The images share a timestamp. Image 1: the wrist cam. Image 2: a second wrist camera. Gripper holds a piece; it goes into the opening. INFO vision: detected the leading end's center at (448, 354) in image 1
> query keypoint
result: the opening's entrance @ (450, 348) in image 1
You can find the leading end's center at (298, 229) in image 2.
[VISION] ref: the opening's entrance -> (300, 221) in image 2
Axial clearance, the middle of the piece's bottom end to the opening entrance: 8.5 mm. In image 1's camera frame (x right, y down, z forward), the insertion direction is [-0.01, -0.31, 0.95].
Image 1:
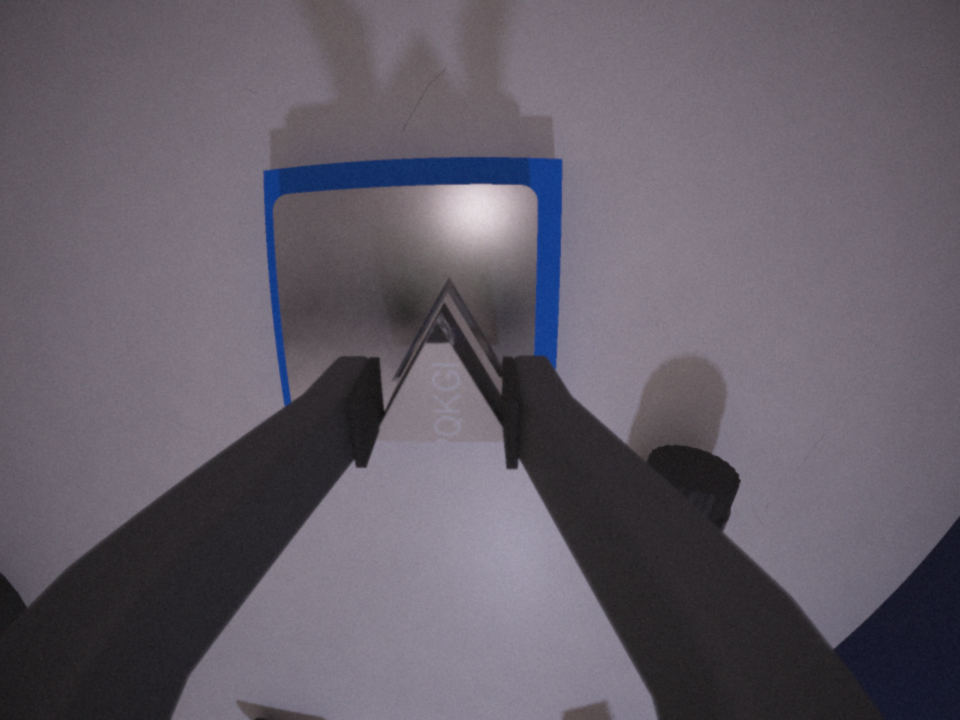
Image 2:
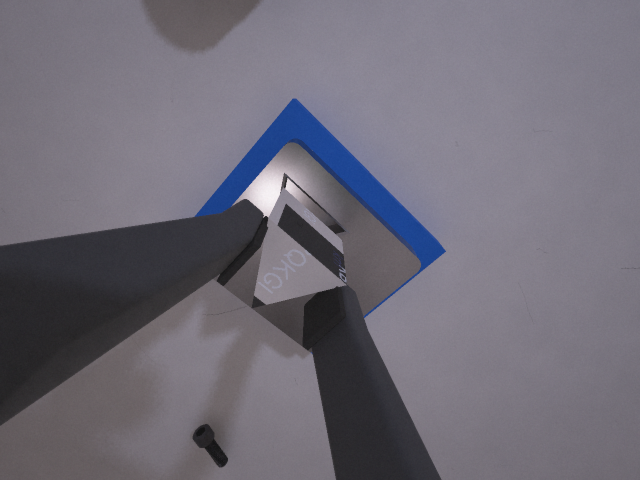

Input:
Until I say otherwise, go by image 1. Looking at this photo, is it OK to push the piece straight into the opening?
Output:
Not yet. Move the piece 0.6 mm farther from the camera. Then slide it straight in.
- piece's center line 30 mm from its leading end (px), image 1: (441, 395)
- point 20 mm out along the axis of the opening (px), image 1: (446, 370)
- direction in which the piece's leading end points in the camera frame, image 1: [-0.01, -0.31, 0.95]
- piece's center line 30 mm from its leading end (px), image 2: (290, 264)
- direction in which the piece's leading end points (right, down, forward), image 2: [0.03, -0.40, 0.92]
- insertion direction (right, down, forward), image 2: [0.03, -0.40, 0.92]
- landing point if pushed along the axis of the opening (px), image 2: (299, 222)
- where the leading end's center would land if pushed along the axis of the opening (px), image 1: (450, 346)
